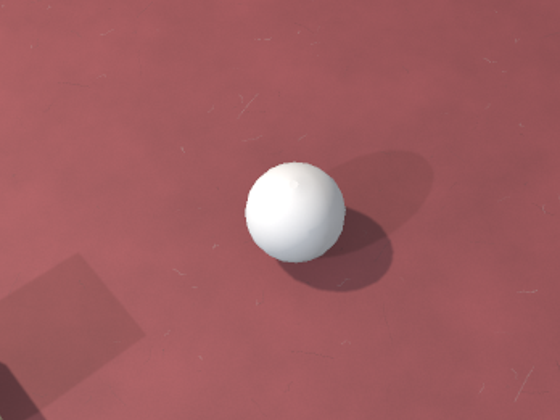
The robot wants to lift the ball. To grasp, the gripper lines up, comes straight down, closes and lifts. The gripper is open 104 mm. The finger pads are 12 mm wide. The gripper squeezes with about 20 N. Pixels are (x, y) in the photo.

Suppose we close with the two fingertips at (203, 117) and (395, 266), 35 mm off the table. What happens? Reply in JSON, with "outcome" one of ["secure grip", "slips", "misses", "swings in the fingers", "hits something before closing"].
{"outcome": "slips"}
